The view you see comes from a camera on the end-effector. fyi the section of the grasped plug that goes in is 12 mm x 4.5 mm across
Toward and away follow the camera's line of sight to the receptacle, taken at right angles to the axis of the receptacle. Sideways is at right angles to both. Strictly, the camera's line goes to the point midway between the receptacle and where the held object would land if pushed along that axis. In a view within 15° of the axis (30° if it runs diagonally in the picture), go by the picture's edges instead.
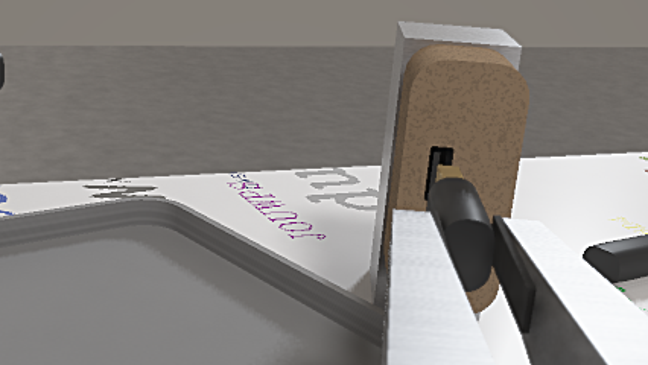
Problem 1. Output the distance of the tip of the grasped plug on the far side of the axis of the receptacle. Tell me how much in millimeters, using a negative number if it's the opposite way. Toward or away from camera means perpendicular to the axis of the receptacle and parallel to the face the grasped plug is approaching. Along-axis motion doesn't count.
0.0
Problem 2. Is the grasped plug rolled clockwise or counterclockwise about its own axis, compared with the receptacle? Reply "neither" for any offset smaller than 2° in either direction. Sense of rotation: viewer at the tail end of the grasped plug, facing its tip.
neither
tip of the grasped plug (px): (444, 193)
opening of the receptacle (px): (438, 174)
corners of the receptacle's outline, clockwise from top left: (430, 145), (454, 147), (446, 202), (423, 200)
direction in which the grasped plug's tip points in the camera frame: [0.07, -0.33, 0.94]
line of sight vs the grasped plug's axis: 18.0°
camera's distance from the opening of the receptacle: 22.5 cm
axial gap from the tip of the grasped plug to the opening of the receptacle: 14.0 mm
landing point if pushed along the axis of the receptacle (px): (438, 174)
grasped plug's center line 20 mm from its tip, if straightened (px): (455, 223)
